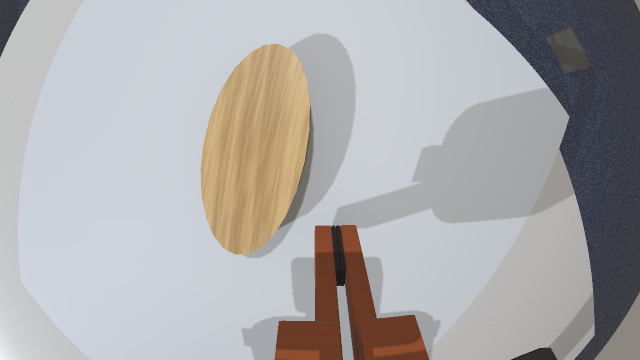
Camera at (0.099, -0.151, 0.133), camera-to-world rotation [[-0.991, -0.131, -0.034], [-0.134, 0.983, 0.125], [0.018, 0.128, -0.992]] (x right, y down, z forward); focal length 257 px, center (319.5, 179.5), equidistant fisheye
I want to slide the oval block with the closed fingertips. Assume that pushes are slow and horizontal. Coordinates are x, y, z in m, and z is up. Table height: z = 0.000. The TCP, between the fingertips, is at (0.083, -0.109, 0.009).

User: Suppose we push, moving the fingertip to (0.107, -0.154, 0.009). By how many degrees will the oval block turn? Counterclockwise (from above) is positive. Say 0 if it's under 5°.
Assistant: 16

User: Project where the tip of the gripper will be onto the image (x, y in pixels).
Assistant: (300, 139)

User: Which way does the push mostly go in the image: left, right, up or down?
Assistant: up
